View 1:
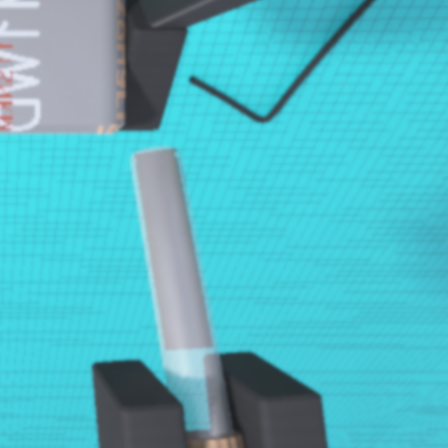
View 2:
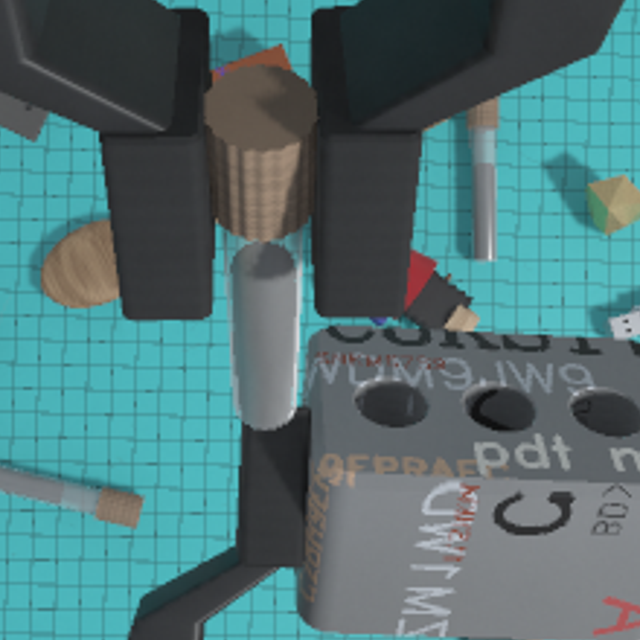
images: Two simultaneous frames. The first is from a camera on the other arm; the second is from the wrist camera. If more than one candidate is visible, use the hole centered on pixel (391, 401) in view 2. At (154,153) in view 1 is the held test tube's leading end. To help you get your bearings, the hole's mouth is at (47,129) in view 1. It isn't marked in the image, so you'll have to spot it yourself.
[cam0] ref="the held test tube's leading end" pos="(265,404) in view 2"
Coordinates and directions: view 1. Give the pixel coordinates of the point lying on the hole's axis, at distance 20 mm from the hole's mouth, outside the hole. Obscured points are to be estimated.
(46,230)
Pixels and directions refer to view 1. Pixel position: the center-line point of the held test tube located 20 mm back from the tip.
(173,262)
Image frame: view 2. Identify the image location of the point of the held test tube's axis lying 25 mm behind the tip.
(263,310)
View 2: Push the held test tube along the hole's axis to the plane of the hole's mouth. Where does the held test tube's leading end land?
(263,425)
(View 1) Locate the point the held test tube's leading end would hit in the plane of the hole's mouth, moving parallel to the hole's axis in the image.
(154,131)
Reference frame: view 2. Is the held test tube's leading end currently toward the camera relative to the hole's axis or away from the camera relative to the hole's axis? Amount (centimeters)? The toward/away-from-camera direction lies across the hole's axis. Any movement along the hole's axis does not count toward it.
0.90 cm toward
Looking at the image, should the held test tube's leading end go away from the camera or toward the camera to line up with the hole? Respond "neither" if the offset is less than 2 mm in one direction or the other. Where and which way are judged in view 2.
Away
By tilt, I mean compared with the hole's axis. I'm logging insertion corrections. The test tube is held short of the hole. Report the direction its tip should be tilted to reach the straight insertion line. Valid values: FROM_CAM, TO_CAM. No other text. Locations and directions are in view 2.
TO_CAM
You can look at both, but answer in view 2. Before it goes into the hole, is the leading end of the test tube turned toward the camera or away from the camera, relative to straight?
away
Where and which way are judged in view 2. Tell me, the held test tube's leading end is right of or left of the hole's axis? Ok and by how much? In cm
1.82 cm left
